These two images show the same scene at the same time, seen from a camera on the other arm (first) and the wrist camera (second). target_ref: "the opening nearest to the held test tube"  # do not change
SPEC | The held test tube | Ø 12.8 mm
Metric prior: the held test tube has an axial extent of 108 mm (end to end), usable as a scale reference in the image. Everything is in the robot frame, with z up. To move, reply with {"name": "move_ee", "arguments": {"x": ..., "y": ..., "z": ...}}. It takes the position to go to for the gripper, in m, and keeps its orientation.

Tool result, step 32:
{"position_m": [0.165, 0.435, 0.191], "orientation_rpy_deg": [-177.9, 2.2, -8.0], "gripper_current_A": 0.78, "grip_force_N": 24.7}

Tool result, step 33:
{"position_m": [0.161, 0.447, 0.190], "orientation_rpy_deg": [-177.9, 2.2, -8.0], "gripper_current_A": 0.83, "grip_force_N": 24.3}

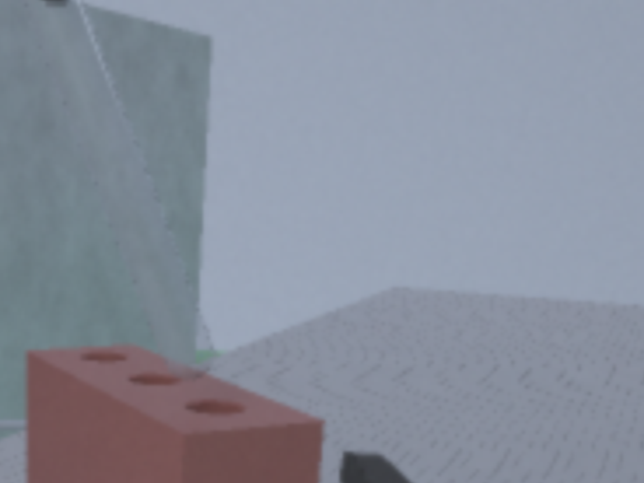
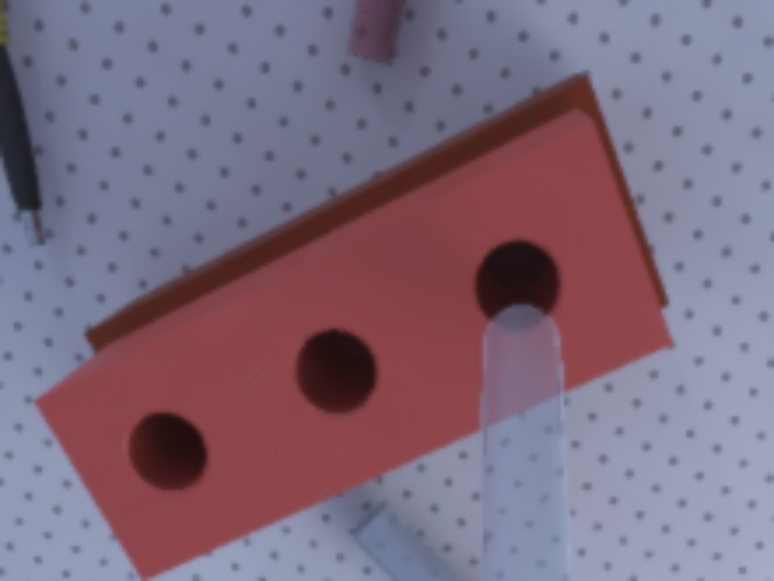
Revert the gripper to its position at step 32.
{"name": "move_ee", "arguments": {"x": 0.165, "y": 0.435, "z": 0.191}}
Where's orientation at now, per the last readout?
[-177.9, 2.2, -8.0]
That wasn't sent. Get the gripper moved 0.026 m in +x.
{"name": "move_ee", "arguments": {"x": 0.187, "y": 0.447, "z": 0.190}}
